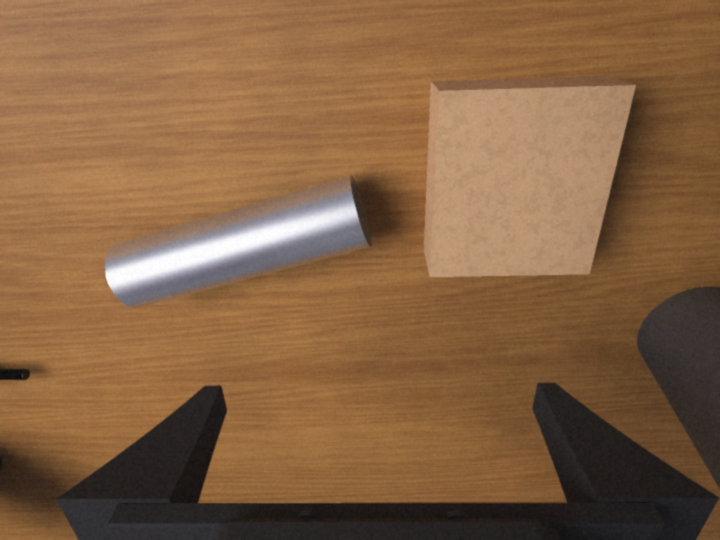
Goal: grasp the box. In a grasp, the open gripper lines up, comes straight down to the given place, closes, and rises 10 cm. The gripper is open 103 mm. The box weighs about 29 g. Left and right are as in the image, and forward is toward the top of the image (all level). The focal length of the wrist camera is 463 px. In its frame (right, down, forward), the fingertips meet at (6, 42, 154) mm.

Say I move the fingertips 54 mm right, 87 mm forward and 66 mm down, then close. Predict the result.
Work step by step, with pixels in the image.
Open fingertips: (385, 93) and (672, 85)
Their height above the table: 13 mm
Way in: clear.
The fingers overlap it by 11 mm from their tips.
Width at the pads: 65 mm
Once gripped, the pads press on it head-on.
Weight: about 29 g
Center of mass: (512, 181), 35 mm horizontally from the middle of where it's gripped
The pads can hold that.
Answer: It's held firmly, and lifts cleanly.
